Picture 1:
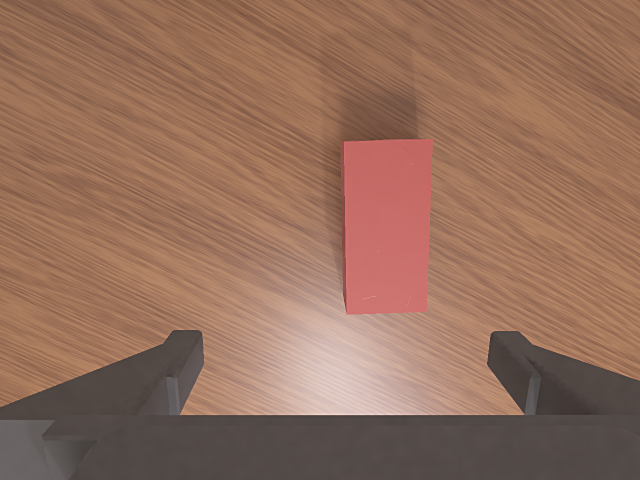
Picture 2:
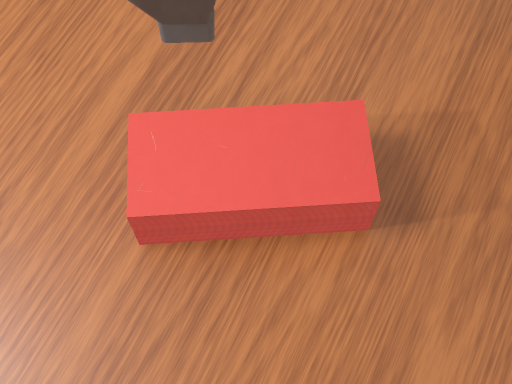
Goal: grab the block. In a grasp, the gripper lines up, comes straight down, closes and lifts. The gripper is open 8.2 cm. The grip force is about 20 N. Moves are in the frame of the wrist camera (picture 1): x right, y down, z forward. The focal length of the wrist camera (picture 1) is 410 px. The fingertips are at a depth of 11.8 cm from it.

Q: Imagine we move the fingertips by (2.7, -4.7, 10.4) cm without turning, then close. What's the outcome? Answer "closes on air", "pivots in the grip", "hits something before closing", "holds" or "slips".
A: holds

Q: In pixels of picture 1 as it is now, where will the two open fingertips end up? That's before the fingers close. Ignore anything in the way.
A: (309, 209) and (459, 211)

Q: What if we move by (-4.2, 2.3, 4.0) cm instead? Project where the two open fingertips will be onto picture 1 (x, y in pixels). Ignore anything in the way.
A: (123, 380) and (336, 381)

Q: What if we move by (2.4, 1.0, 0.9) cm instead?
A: (288, 374) and (552, 374)

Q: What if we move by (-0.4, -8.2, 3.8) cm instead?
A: (220, 106) and (435, 109)

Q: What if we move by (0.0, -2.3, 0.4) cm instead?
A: (207, 266) and (482, 268)

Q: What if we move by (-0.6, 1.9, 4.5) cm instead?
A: (222, 366) and (427, 367)

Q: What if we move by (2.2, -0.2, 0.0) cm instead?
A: (280, 340) and (563, 340)

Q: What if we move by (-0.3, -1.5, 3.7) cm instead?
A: (222, 281) and (438, 282)

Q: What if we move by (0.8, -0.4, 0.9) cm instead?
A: (236, 327) and (500, 328)
